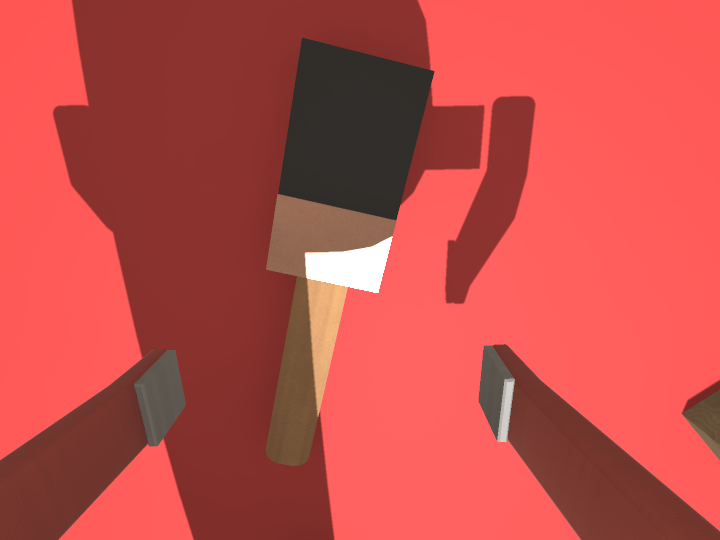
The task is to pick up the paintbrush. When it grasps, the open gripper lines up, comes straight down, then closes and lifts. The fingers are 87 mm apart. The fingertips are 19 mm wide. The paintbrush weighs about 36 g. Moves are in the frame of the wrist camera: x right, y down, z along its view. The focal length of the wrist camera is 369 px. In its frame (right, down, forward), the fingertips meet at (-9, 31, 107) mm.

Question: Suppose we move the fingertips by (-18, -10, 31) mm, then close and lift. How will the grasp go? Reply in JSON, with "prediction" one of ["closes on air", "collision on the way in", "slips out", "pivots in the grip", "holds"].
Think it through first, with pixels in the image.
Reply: Open fingertips: (172, 326) and (404, 323)
Their height above the table: 8 mm
Way in: clear.
The fingers overlap it by 4 mm from their tips.
Width at the pads: 25 mm
Once gripped, the pads press on it head-on.
Weight: about 36 g
Center of mass: (327, 261), 25 mm horizontally from the middle of where it's gripped
The pads can hold that.
Answer: {"prediction": "holds"}
